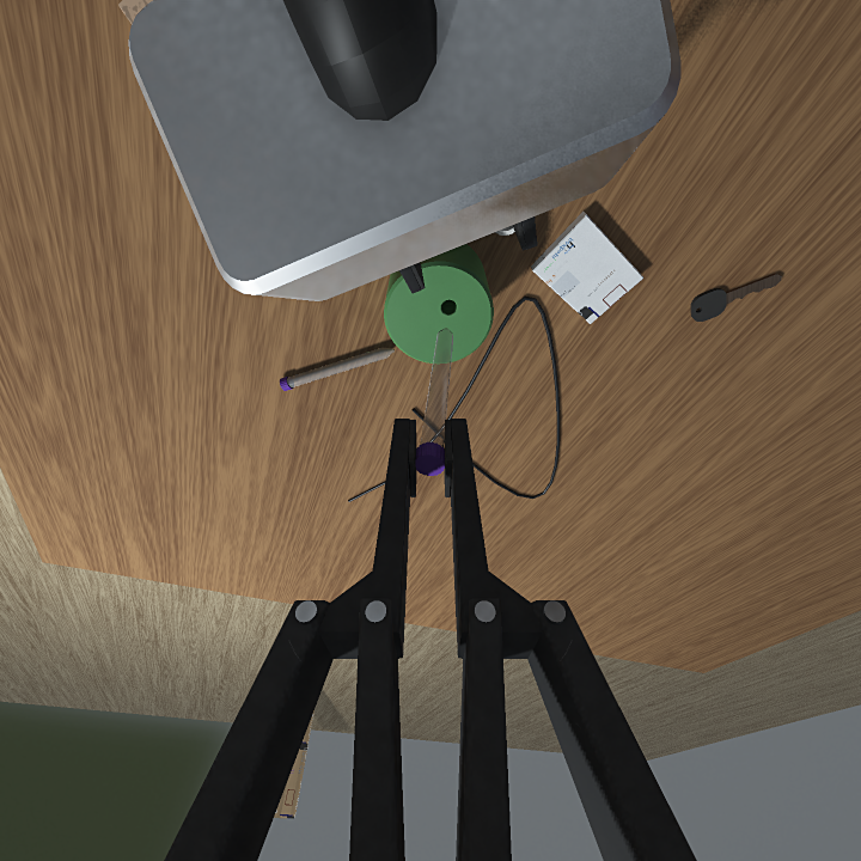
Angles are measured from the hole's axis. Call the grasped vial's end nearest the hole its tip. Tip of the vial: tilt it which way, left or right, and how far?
5° to the left
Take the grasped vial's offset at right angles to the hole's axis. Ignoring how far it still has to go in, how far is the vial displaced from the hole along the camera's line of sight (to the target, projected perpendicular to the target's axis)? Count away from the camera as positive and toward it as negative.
-3.9 mm
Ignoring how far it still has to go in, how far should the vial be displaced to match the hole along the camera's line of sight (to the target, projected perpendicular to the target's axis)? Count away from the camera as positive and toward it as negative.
+3.9 mm
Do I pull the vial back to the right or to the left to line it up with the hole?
right
